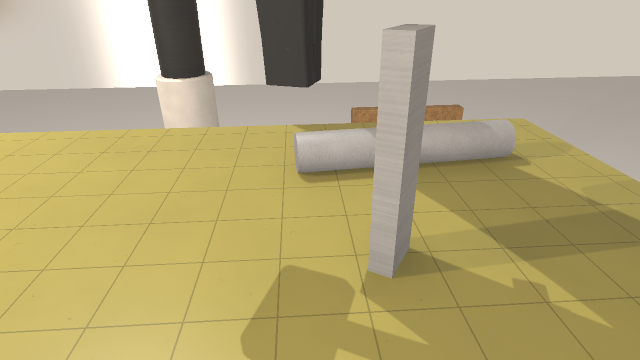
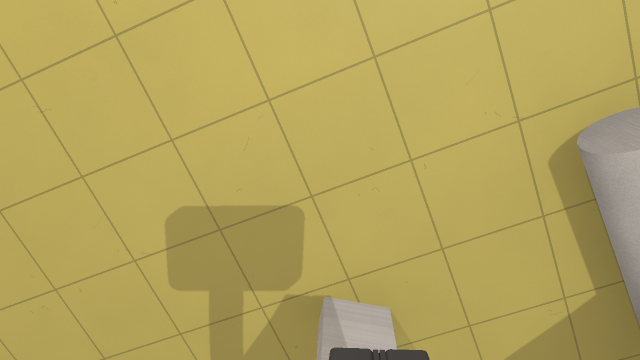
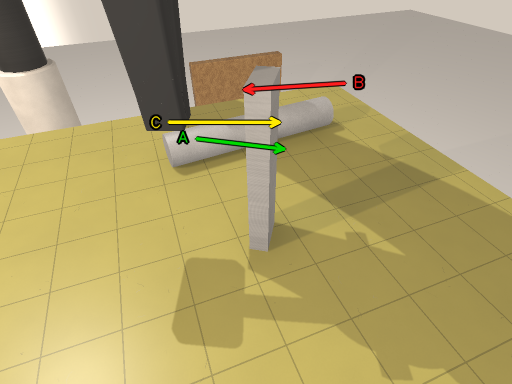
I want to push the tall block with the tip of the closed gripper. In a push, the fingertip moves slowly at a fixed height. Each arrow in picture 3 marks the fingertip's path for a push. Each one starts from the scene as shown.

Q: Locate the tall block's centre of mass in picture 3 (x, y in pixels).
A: (262, 171)

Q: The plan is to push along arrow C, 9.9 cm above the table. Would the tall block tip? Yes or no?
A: Yes

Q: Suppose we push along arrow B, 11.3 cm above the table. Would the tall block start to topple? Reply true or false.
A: true
